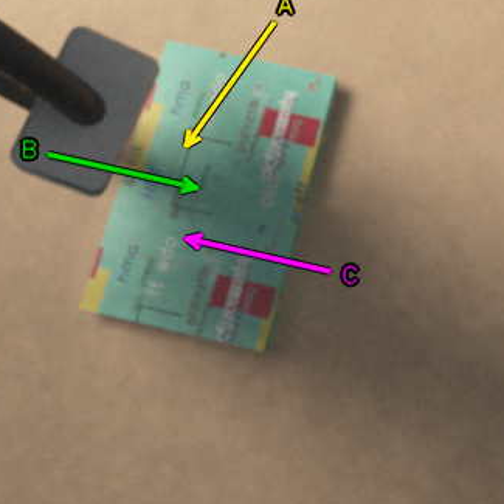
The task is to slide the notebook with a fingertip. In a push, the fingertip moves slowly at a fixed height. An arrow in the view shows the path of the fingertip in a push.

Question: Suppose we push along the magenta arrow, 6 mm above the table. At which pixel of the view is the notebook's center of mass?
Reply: (215, 190)

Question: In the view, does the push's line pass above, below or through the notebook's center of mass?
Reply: Below it

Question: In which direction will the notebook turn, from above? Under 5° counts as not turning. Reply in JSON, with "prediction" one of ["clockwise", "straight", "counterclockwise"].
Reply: {"prediction": "clockwise"}
